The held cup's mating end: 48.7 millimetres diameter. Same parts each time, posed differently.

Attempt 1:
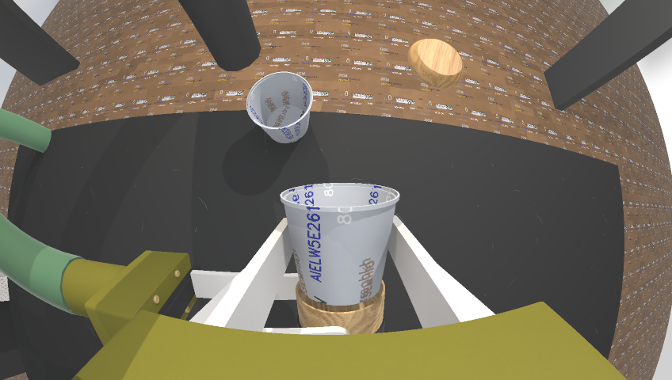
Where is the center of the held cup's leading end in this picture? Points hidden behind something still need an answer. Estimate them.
(340, 282)
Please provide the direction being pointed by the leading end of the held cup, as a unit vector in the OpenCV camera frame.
[0.01, 0.98, 0.19]

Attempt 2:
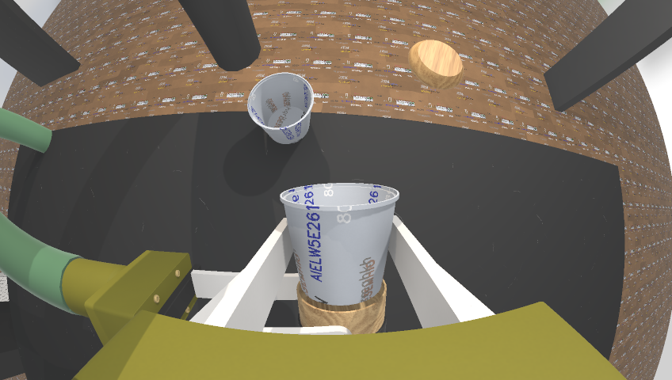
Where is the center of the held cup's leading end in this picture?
(341, 282)
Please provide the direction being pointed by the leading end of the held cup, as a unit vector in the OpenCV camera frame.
[0.02, 0.98, 0.18]
